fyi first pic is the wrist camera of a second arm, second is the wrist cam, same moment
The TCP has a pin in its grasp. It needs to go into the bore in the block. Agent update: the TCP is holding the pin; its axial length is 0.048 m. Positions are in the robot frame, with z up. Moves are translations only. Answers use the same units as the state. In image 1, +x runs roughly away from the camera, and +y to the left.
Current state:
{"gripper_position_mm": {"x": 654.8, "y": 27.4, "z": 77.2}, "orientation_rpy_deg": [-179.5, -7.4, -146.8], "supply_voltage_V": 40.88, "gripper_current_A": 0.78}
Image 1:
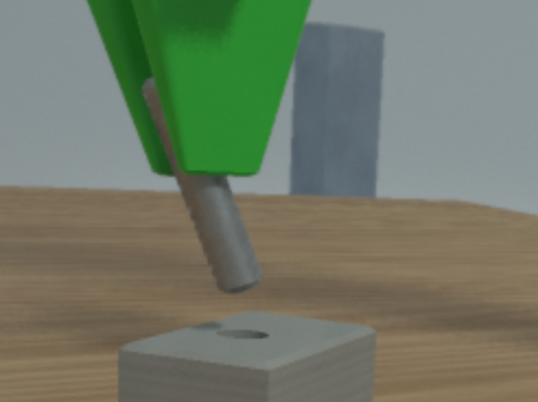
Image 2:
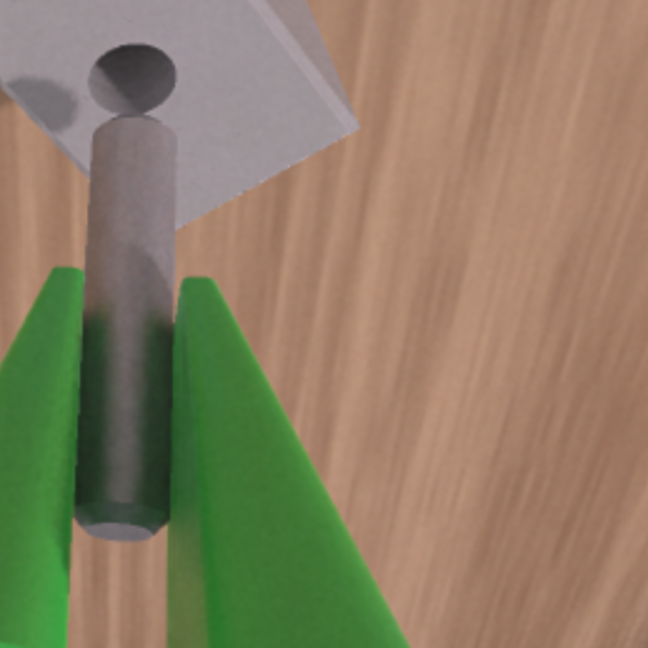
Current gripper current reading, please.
0.78 A
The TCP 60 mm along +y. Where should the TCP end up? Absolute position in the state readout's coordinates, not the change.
{"x": 654.8, "y": 87.4, "z": 77.2}
